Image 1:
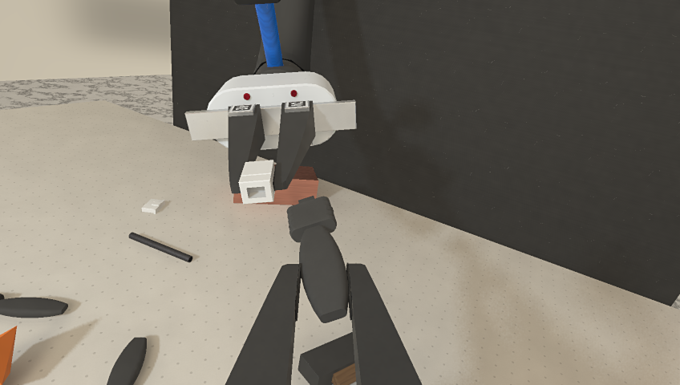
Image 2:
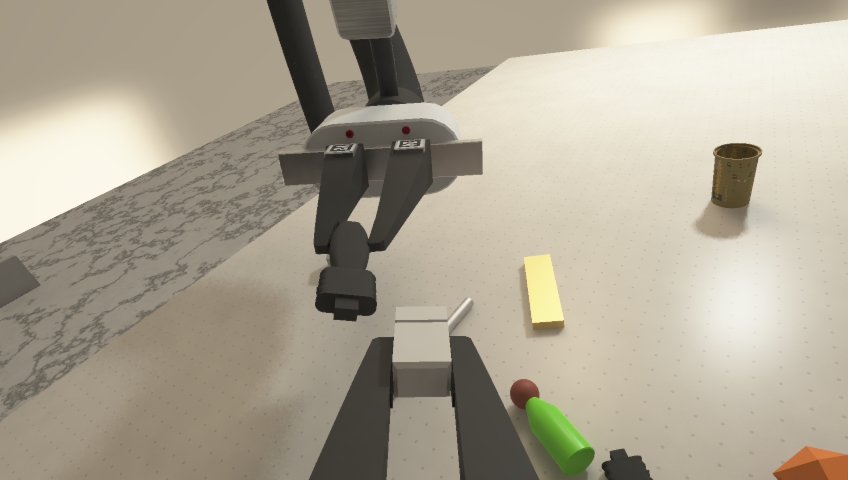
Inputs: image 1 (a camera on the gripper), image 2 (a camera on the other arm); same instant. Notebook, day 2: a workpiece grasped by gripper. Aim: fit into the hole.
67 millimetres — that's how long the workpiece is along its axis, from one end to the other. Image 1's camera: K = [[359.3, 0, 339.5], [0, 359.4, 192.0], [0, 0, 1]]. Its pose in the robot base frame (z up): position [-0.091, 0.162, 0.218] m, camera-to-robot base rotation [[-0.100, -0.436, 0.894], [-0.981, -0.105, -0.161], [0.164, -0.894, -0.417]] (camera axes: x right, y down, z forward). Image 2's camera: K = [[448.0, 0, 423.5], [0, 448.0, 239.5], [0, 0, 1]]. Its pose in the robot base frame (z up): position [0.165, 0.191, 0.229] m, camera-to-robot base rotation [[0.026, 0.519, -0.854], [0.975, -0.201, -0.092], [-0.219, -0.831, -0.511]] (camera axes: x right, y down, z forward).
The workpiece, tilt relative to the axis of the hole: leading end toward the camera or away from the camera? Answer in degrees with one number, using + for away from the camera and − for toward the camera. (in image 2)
-2

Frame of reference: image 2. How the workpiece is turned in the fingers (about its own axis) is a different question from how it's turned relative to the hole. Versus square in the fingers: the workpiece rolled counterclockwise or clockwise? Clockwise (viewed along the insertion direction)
Counterclockwise

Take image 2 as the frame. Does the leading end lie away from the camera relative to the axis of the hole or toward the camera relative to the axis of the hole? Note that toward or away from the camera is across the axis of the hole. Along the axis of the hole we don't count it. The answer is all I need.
Away

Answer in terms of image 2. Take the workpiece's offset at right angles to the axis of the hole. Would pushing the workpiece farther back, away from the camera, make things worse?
Yes

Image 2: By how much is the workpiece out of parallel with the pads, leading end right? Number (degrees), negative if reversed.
9

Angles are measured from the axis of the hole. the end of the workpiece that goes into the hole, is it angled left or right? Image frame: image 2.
right

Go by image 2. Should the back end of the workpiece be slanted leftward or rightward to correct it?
It should be slanted rightward.

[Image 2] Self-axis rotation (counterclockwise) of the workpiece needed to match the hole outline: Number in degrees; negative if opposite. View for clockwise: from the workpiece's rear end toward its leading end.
-11

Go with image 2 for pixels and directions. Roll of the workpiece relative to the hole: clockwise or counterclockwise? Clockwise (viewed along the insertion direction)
Counterclockwise
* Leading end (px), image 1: [307, 201]
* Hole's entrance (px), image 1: [256, 192]
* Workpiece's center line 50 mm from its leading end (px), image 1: [324, 277]
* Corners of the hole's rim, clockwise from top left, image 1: [246, 187], [264, 186], [266, 197], [248, 198]
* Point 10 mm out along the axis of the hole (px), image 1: [253, 203]
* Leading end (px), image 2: [345, 314]
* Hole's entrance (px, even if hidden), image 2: [421, 322]
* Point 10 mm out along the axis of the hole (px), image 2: [421, 302]
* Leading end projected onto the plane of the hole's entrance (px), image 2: [342, 330]
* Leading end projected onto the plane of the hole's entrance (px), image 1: [307, 193]

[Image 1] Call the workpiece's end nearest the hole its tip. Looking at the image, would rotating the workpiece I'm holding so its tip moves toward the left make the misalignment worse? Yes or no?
Yes

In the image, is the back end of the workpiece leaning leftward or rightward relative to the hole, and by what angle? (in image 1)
Rightward, 6°
